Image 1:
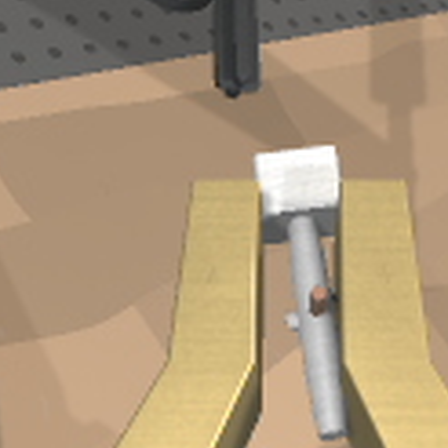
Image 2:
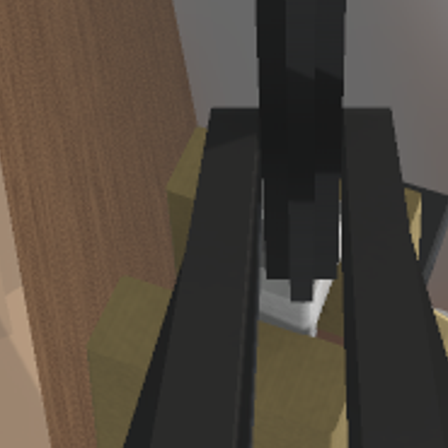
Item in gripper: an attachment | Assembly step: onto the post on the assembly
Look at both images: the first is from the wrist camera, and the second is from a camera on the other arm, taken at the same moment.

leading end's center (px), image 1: (293,166)
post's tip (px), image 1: (237,90)
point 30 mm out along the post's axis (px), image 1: (244,302)
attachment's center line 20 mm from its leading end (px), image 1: (314,306)
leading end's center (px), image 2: (272,235)
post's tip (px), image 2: (302,273)
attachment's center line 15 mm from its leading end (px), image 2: (274,298)
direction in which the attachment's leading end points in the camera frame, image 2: [0.00, -0.59, -0.81]
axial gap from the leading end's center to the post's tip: 9 mm
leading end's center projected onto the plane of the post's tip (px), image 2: (270,184)
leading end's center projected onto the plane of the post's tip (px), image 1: (290,109)

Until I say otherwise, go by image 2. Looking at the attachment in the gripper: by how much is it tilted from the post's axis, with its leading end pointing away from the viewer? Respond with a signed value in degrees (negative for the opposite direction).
-5

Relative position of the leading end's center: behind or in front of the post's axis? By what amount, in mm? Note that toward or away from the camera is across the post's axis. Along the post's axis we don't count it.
behind, 9 mm

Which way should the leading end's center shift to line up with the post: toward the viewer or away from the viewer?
toward

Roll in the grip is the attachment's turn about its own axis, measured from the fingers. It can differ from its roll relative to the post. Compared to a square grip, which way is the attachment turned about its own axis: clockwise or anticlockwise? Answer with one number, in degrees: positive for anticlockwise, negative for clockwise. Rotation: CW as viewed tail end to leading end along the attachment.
0

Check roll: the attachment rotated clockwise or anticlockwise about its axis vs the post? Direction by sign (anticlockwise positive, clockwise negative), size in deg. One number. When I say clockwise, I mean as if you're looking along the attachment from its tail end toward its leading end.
20

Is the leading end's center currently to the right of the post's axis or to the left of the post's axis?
left

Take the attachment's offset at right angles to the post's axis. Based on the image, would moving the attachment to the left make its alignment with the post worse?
Yes

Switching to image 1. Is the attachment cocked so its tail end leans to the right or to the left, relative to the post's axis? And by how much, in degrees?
right, 5°

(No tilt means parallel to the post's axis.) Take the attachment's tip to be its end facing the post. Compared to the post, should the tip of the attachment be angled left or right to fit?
Right.
